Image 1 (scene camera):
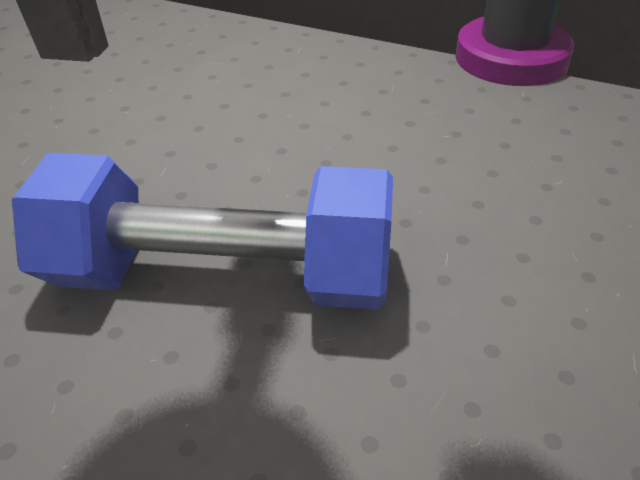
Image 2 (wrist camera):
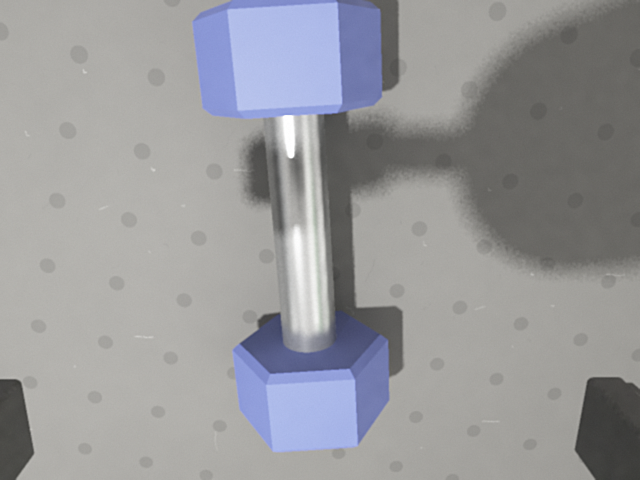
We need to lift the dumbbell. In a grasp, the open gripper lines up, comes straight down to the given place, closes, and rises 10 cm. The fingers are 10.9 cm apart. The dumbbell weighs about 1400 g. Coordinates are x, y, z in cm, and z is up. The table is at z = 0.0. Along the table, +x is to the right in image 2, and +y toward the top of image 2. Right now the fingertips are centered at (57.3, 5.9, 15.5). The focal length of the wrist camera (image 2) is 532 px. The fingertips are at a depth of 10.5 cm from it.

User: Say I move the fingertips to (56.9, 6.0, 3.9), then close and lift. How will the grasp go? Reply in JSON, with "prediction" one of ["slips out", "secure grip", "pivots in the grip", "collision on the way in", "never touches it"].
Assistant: {"prediction": "slips out"}

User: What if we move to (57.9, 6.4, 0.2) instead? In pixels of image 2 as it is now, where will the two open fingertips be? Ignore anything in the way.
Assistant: (204, 206) and (436, 207)
